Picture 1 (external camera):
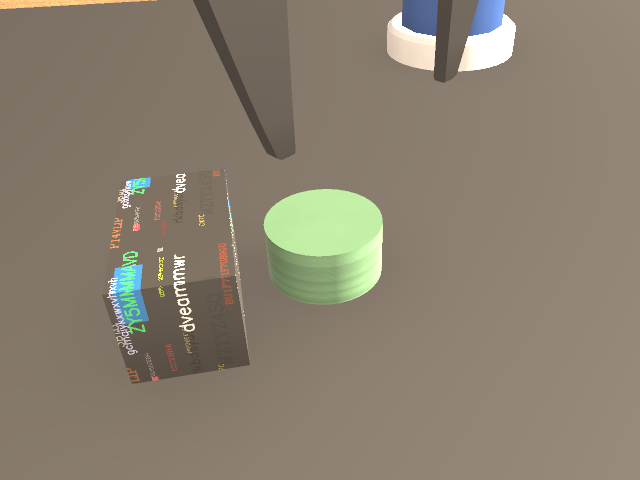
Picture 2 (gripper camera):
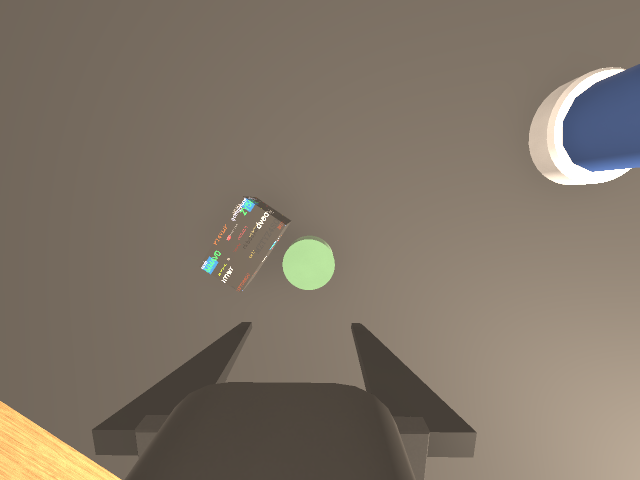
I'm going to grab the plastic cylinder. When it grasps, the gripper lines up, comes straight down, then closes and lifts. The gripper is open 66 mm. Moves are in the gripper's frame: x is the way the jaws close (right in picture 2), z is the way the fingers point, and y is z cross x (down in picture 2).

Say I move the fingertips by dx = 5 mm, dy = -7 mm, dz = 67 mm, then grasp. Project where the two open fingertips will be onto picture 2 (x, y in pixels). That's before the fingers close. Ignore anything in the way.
(276, 281) and (346, 282)

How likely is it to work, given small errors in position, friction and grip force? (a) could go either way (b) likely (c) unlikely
c
